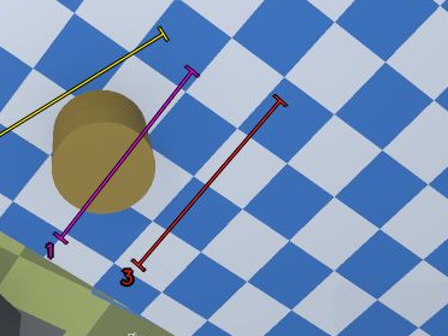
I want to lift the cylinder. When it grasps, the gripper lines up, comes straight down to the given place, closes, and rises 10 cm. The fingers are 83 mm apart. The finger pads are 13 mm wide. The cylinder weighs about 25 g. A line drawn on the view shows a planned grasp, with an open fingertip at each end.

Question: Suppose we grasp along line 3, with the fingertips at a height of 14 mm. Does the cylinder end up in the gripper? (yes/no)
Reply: no
